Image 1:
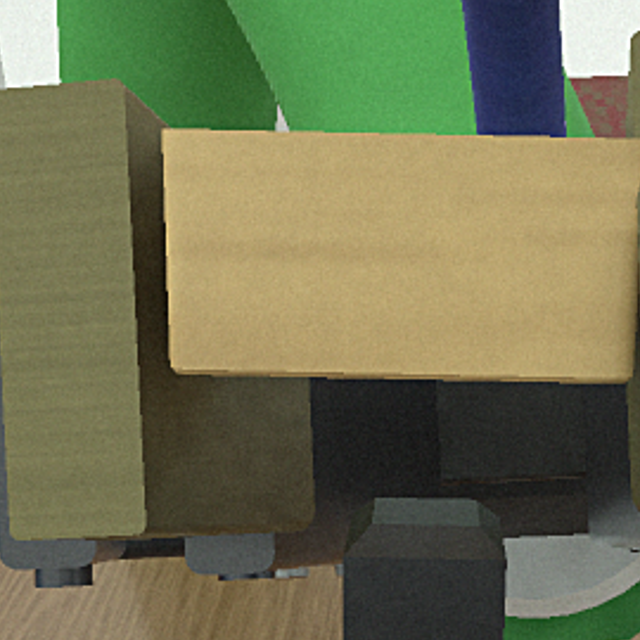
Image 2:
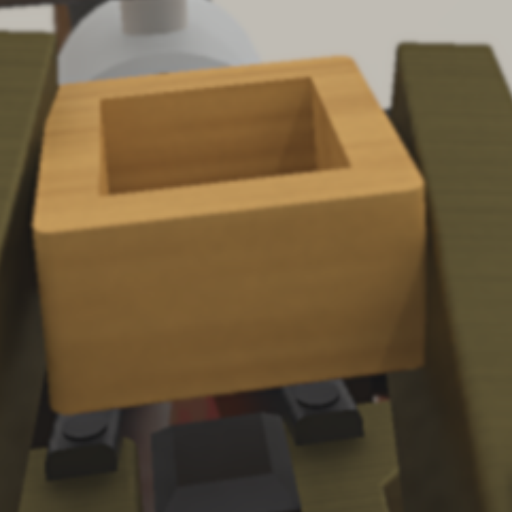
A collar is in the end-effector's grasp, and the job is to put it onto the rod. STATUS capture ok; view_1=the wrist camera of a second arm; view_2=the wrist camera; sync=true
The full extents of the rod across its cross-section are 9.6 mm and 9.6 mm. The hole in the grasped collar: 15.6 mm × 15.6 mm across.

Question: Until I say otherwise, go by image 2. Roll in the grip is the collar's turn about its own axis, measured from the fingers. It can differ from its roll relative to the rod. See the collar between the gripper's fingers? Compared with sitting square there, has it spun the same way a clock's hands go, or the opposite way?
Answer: It has spun the opposite way to a clock's hands, by 6.2°.

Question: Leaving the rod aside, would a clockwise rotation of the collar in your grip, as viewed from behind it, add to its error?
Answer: No

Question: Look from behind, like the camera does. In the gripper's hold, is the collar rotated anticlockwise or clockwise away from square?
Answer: It's rotated anticlockwise by 6.2 degrees.

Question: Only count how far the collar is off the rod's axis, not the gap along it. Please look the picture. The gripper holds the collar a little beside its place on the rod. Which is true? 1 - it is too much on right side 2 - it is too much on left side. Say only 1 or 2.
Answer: 1

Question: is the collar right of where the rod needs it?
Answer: yes

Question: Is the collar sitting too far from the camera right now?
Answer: Yes

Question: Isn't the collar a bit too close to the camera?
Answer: No
